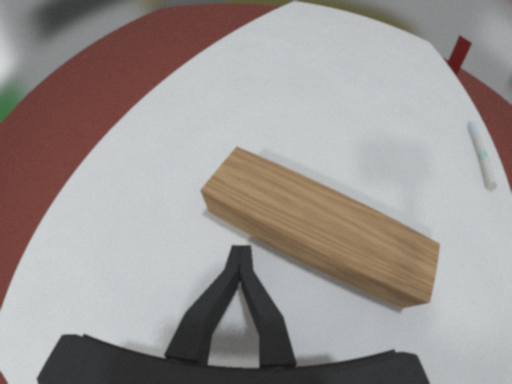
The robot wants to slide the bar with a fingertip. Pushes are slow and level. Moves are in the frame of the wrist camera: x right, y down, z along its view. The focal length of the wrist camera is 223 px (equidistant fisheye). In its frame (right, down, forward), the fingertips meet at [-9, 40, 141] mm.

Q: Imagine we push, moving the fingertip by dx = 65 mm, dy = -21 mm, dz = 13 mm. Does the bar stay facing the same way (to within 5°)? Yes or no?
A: No

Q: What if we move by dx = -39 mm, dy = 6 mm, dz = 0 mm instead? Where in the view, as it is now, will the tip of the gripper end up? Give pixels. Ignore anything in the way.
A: [184, 261]

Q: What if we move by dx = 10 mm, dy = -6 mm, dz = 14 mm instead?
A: [257, 240]

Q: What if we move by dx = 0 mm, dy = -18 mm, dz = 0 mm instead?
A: [241, 227]

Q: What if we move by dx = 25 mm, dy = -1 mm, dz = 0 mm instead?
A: [280, 252]
